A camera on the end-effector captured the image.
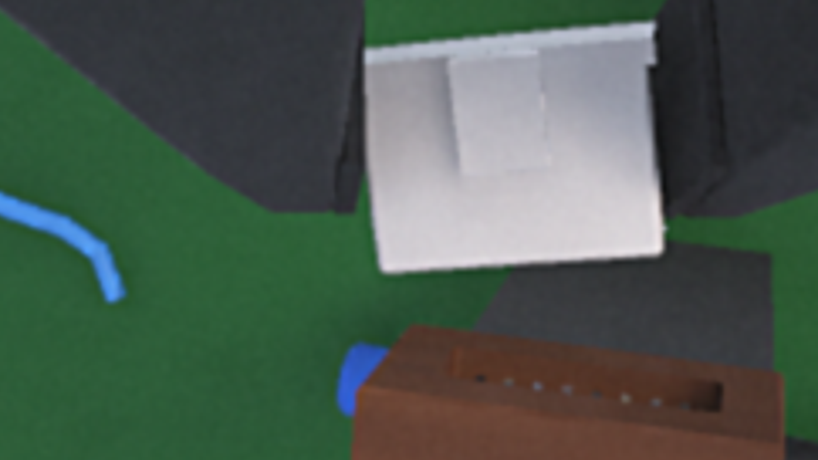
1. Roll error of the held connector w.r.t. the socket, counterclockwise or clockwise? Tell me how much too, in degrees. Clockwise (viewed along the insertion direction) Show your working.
Across its leading end, its midline runs from [387, 260] to [663, 242]
Matched to the socket, that would run from [389, 258] to [663, 244]
So it's rolled about 3° counterclockwise
Answer: counterclockwise, 3°

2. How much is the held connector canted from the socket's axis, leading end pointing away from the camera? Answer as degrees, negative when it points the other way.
3

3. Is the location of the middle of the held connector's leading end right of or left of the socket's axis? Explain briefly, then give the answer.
Leading end at [523, 251], socket at [582, 378]
Gap along the axis ≈ 9.7 mm
Pushed straight in, it lands at [514, 363]
Its miss has a component of 68.7 px left
Scale that way ≈ 11.96 px/mm
Offset = 68.7 / 11.96 = 5.7 mm
Answer: left

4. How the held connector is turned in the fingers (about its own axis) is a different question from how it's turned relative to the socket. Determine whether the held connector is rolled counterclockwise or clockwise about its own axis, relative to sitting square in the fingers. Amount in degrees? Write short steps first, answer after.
Across its leading end, its midline runs from [387, 260] to [663, 242]
Square in the fingers, that would run from [385, 271] to [658, 231]
So it's rolled about 15° clockwise
Answer: clockwise, 15°

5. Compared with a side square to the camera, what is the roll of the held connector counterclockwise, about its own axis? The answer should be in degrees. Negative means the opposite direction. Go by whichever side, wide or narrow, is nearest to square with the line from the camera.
-8

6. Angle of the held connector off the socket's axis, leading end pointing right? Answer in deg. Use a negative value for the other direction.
10
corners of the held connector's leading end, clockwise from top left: [396, 247], [663, 229], [662, 255], [378, 274]
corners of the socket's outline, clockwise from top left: [453, 345], [724, 382], [721, 414], [433, 374]
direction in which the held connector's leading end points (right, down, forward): [0.16, 0.92, 0.35]
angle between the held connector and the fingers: 63°
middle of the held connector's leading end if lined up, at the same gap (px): [593, 264]
